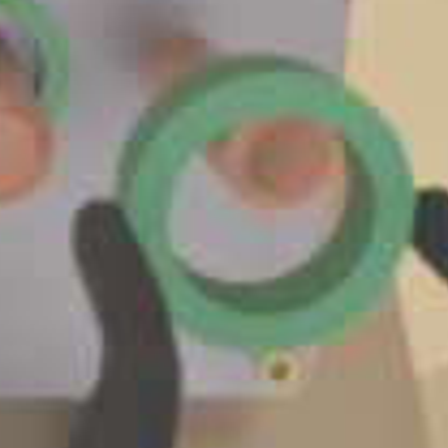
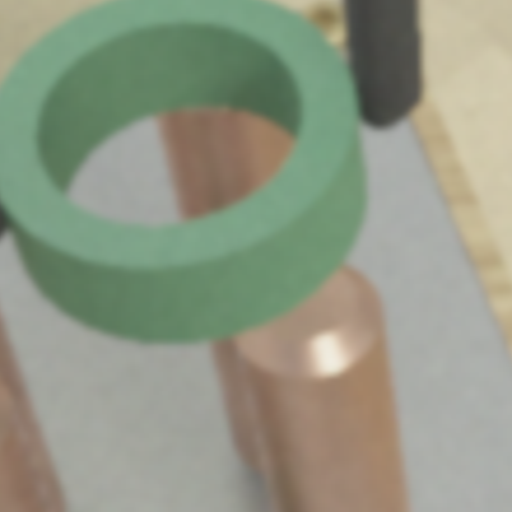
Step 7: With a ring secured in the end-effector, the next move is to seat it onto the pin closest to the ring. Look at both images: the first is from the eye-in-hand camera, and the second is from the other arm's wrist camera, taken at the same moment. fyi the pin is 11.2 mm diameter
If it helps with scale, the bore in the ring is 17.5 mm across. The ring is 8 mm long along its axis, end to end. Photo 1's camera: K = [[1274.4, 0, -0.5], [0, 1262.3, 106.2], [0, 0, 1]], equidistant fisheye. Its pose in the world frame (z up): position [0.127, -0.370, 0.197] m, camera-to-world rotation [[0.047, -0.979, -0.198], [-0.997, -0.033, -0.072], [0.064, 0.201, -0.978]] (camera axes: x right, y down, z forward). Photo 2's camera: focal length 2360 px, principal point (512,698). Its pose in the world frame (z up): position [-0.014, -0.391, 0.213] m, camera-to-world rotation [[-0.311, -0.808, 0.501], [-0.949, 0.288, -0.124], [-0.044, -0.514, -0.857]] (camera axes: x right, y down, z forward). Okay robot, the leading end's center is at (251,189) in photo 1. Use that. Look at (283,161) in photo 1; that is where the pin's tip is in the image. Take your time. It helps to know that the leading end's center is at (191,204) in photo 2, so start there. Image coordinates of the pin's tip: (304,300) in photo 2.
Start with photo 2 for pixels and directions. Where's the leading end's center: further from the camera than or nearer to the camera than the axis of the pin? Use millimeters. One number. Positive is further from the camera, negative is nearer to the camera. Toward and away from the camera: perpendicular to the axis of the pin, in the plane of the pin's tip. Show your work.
Photo 2: leading end at (191,204), pin at (304,300)
Photo 1: leading end at (251,189), pin at (283,161)
Let g be the gap along the axis, d the offset away from photo 2's camera, and s the offset to the right in photo 2
s ≈ -6.4 mm
In photo 2 it looks 7.6 mm out along the axis: 0.66 g + 0.75 d + 0.02 s = 7.6
In photo 1 it looks -0.5 mm out along the axis: 0.37 g - 0.49 d + 0.79 s = -0.5
Solving: g = 12.0 mm, d = -0.2 mm
Answer: -0.2
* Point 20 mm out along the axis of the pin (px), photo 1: (349,219)
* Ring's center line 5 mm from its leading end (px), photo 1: (265,206)
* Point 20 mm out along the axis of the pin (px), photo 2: (268,98)
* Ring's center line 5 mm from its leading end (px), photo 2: (177,153)
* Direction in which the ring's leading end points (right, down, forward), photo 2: [0.06, 0.49, 0.87]
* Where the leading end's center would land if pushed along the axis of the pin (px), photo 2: (218,320)
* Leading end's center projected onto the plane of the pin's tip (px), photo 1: (219,156)
